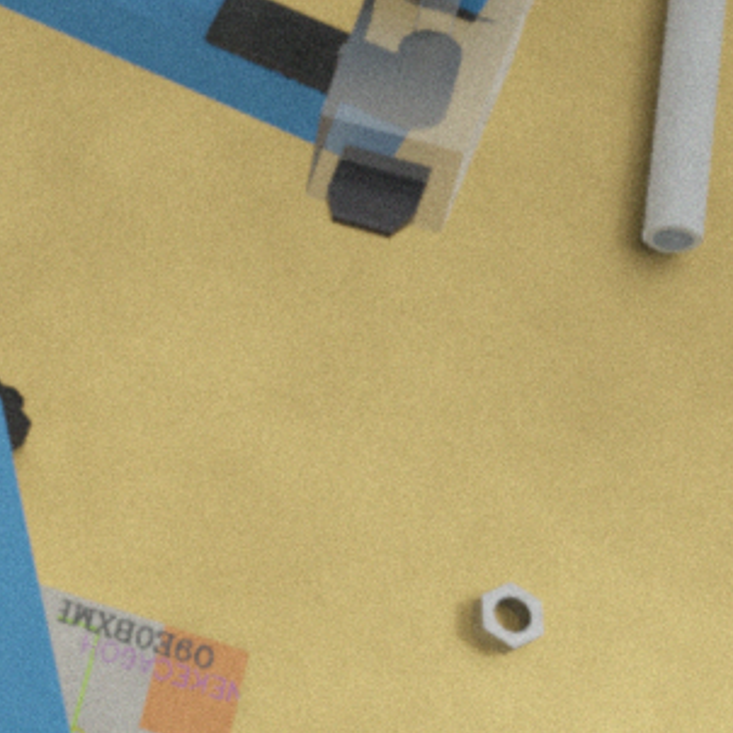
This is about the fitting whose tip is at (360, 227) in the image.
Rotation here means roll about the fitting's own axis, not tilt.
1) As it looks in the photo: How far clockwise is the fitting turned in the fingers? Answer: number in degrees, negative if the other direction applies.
-11
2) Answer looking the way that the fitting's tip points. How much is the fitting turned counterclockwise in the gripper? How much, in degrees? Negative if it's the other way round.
-11
